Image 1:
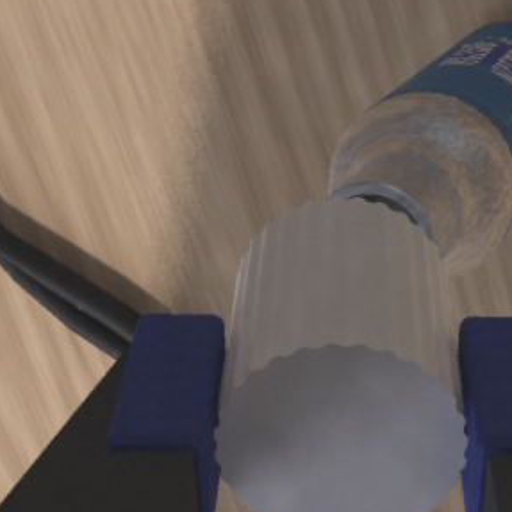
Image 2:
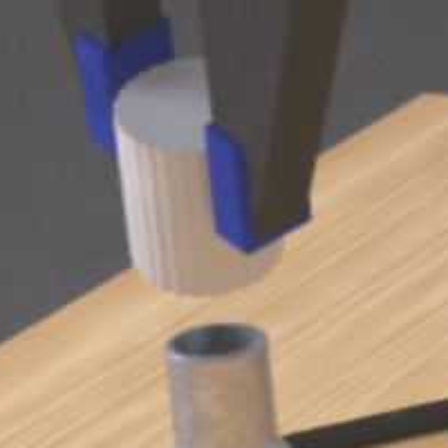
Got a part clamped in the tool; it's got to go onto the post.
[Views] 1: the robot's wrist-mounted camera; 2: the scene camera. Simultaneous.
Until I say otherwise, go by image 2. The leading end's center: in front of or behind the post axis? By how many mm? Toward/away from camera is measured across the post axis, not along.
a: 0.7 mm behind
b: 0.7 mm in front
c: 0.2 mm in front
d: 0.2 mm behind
b

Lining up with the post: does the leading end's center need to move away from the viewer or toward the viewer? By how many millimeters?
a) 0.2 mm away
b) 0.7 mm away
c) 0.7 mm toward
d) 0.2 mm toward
b

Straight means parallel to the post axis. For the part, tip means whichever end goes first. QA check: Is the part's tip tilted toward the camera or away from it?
The tip is tilted 20° away from the camera.

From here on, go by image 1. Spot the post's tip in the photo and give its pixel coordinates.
[371, 246]

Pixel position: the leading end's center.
[342, 290]

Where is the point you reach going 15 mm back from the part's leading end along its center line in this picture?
[341, 379]

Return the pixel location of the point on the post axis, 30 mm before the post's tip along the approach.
[281, 349]

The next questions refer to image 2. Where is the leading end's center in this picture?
[208, 248]

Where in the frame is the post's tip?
[215, 340]

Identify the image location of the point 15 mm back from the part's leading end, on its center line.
[198, 162]

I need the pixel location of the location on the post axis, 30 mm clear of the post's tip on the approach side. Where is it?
[193, 135]

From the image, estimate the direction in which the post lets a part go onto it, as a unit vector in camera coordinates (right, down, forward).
[0.11, 0.93, 0.36]

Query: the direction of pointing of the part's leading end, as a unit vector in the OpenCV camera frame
[0.09, 0.75, 0.65]

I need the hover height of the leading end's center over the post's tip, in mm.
13.9

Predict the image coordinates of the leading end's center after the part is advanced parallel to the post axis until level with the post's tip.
[218, 342]

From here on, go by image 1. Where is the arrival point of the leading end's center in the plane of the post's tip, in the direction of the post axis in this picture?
[378, 248]

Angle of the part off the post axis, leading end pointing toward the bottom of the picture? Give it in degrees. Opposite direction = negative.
-12

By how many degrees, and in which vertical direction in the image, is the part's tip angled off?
12° up

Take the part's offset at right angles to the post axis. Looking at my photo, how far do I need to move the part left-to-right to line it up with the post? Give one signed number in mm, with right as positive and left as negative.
-0.8 mm

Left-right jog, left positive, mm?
0.8 mm

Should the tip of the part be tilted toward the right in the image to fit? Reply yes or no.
yes
